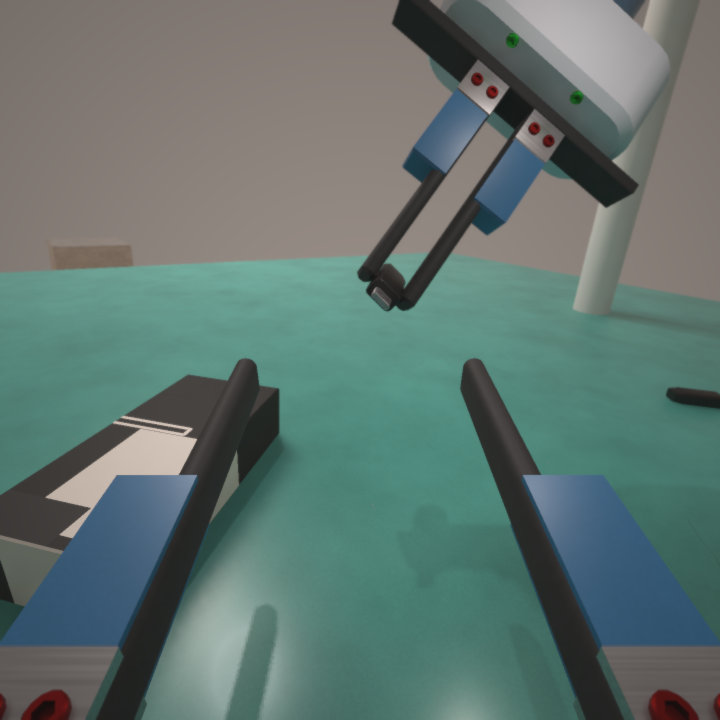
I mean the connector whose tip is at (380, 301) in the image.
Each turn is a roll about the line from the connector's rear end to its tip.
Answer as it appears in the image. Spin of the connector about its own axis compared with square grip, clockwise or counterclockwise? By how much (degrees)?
clockwise, 8°
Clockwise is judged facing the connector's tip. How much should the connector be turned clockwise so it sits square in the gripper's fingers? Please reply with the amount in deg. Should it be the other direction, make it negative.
-8
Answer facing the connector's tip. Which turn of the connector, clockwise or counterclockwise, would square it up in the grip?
counterclockwise
